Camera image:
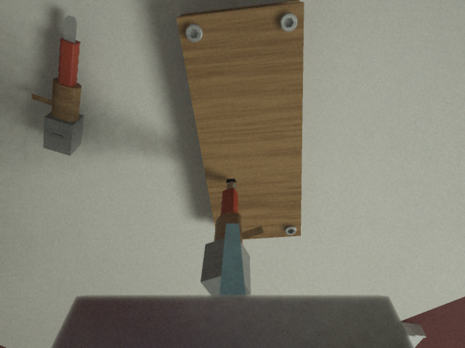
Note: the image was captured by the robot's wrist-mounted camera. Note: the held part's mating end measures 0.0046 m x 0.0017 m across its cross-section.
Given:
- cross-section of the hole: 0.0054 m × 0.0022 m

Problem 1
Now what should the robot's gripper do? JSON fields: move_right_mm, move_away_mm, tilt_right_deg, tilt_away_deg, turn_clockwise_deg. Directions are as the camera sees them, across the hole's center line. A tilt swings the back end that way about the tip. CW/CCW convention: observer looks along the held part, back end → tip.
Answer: {"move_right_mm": 0.0, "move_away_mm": 0.0, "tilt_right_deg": 0, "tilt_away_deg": 0, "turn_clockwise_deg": 19}
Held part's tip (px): [230, 182]
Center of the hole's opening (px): [230, 180]
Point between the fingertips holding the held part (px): [232, 252]
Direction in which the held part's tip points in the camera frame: [0.02, -0.54, 0.84]
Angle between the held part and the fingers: 1.4 deg
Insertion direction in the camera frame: [0.02, -0.54, 0.84]
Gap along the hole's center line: 2 mm
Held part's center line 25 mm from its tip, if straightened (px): [229, 217]
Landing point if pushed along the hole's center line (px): [230, 180]
